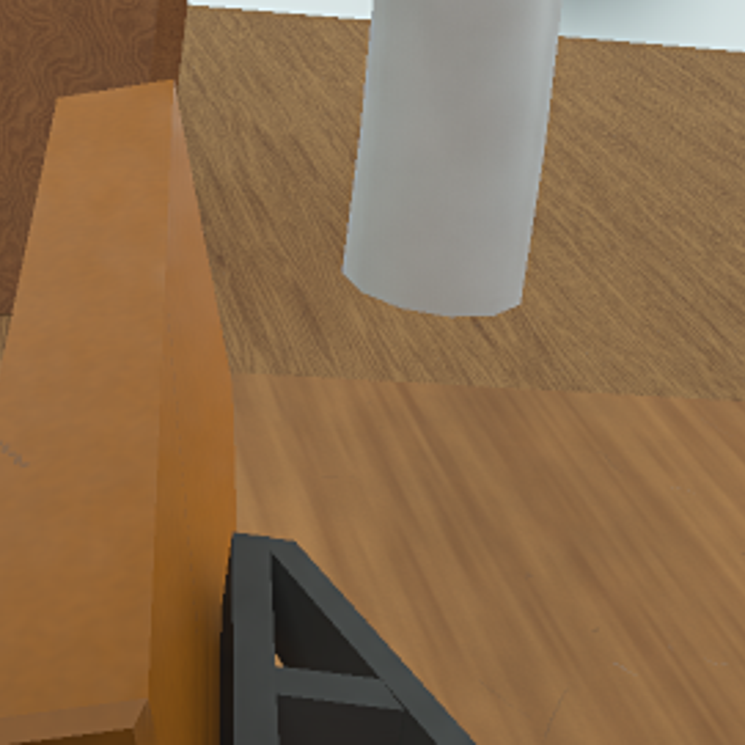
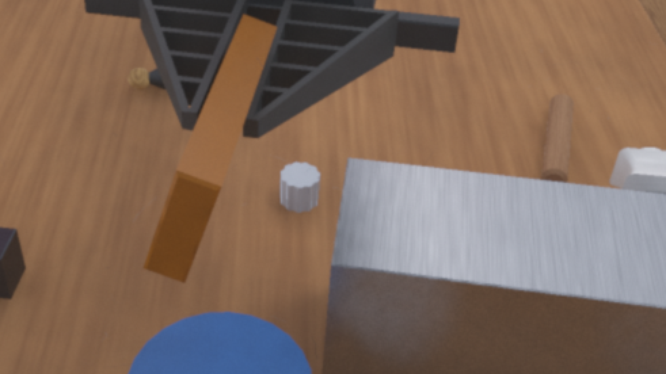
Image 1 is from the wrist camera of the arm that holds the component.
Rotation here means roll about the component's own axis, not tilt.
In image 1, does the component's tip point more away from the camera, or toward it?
Away
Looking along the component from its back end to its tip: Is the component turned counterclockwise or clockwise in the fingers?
Counterclockwise
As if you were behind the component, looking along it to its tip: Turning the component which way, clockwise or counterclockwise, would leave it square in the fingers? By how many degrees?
Clockwise, 17 degrees
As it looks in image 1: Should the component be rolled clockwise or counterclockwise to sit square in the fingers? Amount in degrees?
Clockwise, 17 degrees
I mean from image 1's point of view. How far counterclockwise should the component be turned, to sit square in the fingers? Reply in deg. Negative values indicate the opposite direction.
-17
